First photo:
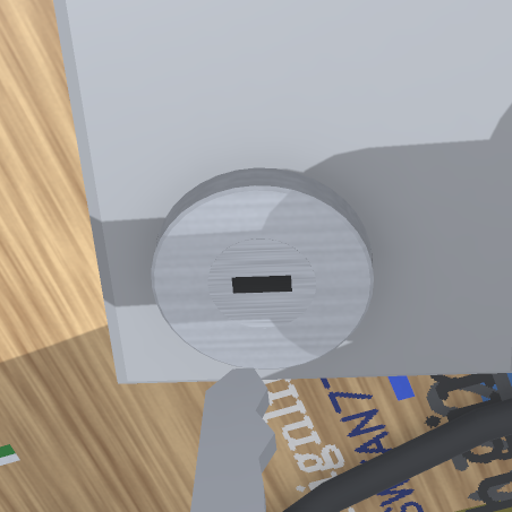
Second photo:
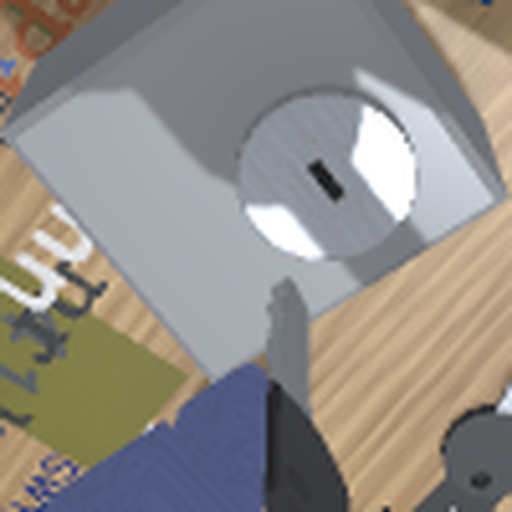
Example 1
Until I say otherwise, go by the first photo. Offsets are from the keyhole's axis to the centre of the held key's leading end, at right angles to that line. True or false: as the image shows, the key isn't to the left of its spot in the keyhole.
False
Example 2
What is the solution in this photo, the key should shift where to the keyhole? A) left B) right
B
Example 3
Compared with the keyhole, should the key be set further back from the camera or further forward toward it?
Further back
